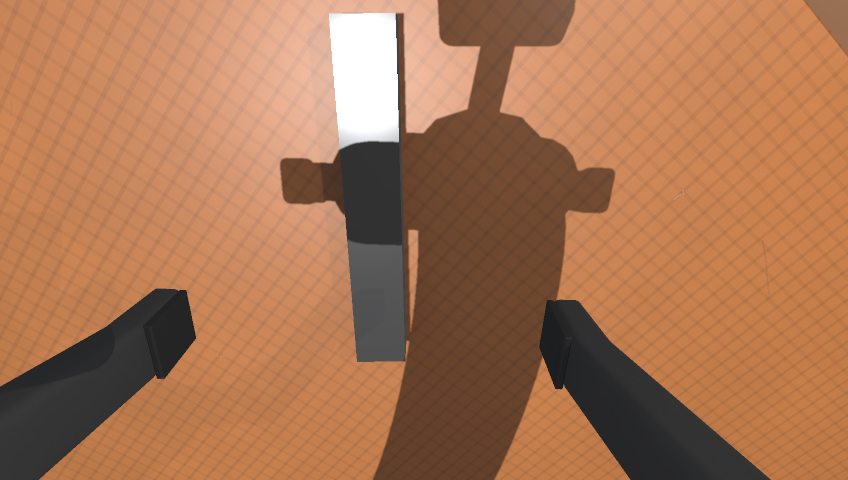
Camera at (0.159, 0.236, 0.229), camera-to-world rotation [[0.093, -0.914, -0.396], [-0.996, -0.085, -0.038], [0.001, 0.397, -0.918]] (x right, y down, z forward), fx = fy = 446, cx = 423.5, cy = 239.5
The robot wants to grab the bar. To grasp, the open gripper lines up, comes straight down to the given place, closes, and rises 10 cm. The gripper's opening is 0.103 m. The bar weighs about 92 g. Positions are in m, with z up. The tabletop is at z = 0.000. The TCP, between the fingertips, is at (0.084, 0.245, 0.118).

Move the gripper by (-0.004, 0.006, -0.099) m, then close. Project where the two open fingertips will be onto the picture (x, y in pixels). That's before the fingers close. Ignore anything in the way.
(274, 211) and (480, 217)

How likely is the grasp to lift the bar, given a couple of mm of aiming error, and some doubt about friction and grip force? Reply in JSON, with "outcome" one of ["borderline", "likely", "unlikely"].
{"outcome": "borderline"}
